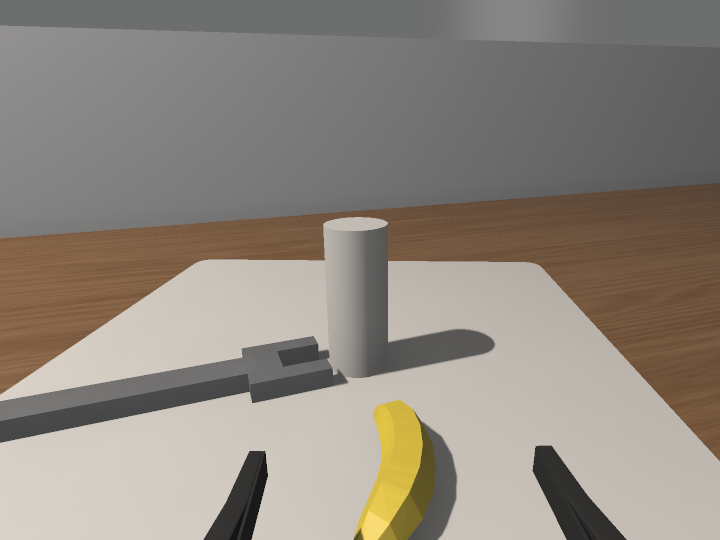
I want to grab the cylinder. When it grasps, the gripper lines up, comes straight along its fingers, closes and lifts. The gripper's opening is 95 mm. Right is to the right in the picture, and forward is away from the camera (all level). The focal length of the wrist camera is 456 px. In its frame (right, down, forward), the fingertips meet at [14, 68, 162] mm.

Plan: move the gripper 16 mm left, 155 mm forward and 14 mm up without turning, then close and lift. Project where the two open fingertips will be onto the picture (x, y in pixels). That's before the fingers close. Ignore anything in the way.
[286, 281] and [428, 278]

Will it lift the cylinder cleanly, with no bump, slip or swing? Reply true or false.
true

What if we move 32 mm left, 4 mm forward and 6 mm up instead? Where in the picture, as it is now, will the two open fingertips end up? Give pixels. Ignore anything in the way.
[178, 444] and [442, 439]

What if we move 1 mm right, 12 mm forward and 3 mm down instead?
[275, 446] and [523, 441]
